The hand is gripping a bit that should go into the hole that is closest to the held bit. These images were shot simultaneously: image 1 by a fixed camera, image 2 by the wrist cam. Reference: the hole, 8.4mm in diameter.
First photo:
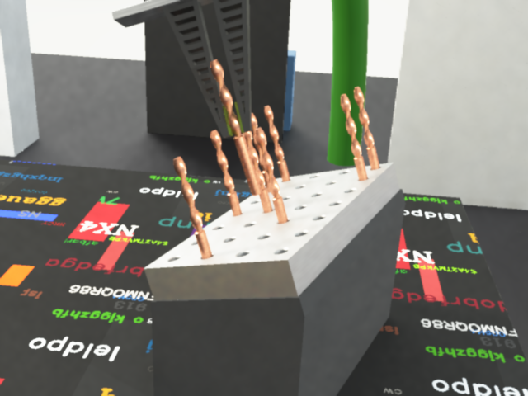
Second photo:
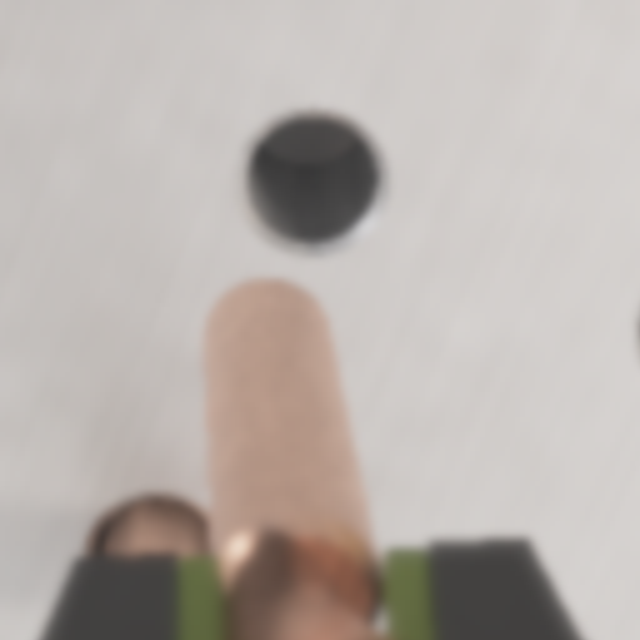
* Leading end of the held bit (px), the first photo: (257, 194)
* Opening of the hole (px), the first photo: (264, 236)
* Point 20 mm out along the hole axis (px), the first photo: (255, 207)
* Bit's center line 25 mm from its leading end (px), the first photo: (245, 157)
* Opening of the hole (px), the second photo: (312, 183)
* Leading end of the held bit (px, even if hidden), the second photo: (266, 335)
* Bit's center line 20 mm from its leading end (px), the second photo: (281, 452)
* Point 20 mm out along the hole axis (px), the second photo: (318, 272)
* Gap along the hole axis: 28.0 mm
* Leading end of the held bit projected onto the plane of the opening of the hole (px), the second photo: (265, 201)
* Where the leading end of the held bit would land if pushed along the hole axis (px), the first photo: (268, 235)

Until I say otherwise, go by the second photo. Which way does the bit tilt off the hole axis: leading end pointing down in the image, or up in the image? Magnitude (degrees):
1.9° down

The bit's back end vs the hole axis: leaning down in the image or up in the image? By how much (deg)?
1.9° up

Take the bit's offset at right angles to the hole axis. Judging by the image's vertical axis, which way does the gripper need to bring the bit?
Up

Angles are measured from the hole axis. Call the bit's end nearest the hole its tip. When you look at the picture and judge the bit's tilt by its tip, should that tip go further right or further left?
The tip should go further right.

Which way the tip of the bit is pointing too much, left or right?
It points too much to the left.

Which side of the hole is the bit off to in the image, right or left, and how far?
Left, 2.9 mm

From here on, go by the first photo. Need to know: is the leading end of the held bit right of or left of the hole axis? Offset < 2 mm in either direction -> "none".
Right

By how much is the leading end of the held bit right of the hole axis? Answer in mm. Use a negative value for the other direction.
3.1
